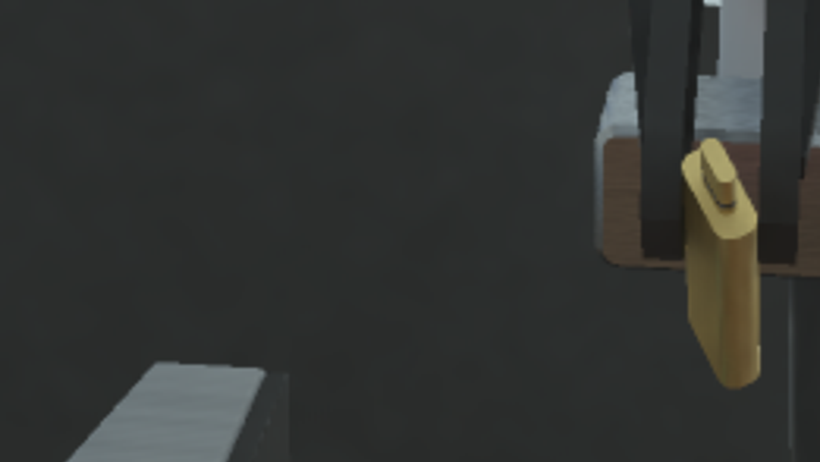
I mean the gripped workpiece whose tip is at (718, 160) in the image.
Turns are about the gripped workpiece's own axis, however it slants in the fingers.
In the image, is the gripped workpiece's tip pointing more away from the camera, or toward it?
Toward
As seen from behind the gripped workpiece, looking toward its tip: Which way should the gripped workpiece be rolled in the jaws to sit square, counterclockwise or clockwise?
Counterclockwise
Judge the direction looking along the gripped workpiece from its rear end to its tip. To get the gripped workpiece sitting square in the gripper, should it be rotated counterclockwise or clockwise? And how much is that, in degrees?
Counterclockwise, 28 degrees
